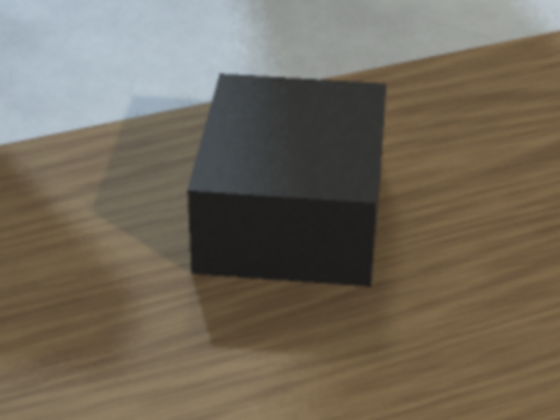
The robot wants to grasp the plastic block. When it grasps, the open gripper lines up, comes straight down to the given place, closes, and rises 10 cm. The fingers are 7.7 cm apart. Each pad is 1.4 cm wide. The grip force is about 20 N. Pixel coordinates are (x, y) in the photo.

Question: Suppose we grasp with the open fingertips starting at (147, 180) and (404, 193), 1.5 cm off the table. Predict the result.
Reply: It's held firmly, and lifts cleanly.
